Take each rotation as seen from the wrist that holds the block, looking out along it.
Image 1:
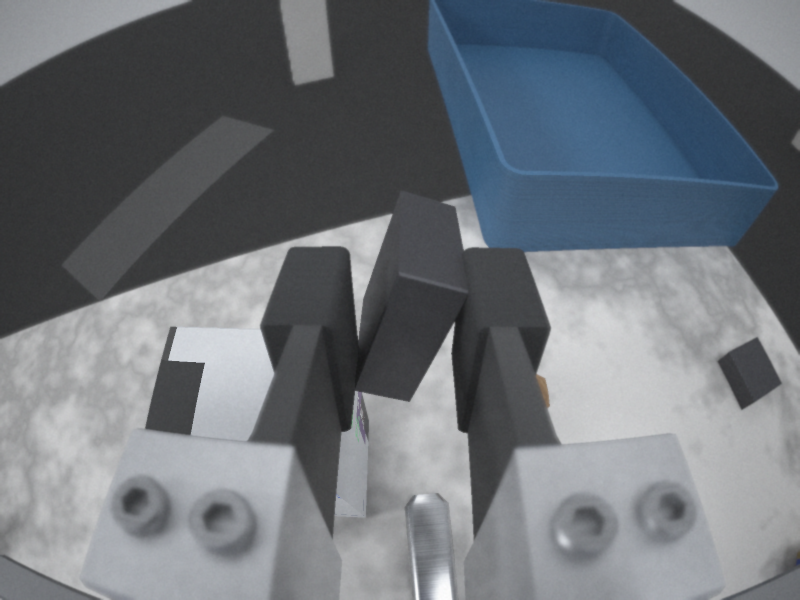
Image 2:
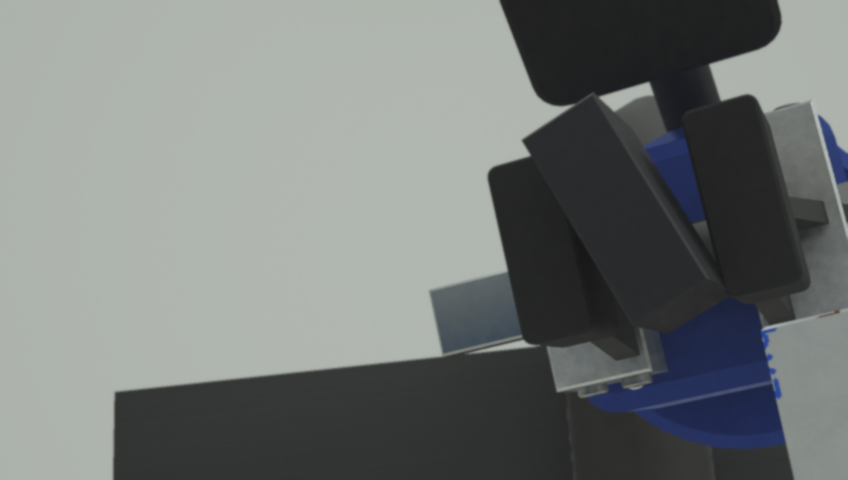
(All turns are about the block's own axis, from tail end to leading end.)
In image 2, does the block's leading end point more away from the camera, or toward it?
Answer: toward
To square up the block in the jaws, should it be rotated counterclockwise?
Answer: yes
